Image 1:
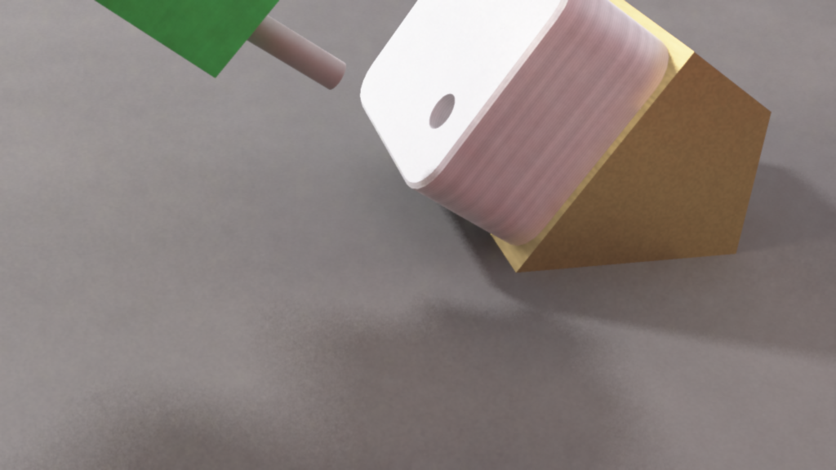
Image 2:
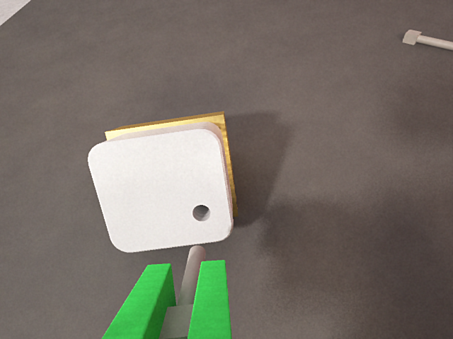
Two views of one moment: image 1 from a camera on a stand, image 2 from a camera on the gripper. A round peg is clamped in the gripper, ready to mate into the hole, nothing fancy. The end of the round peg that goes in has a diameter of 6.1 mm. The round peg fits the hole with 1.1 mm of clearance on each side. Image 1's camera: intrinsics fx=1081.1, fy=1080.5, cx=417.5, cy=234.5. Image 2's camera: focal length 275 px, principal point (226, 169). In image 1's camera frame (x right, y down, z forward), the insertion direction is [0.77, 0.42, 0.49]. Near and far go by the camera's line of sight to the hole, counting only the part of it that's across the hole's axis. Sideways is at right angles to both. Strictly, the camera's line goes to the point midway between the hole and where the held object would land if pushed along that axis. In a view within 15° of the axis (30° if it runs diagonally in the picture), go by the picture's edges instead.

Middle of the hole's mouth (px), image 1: (441, 111)
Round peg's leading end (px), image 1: (336, 76)
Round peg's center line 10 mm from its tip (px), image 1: (294, 50)
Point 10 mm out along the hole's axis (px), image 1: (404, 87)
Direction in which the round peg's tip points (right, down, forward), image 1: [0.77, 0.42, 0.49]
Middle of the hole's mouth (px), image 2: (201, 213)
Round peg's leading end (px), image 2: (197, 252)
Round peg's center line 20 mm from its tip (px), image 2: (190, 289)
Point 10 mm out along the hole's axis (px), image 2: (199, 223)
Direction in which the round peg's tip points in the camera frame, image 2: [0.00, -0.28, 0.96]
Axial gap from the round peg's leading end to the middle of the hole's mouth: 23.1 mm
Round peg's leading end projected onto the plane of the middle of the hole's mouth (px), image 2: (202, 223)
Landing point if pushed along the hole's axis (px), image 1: (426, 130)
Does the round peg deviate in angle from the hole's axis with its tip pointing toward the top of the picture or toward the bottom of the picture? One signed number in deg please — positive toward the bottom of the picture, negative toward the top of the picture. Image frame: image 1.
0
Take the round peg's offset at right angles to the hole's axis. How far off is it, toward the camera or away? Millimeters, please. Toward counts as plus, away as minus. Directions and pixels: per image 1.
-1.3 mm
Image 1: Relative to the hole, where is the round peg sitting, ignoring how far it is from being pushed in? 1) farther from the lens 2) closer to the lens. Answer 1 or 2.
1
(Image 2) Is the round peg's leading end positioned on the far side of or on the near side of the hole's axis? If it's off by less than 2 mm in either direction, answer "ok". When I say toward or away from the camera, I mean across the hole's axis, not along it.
Far side
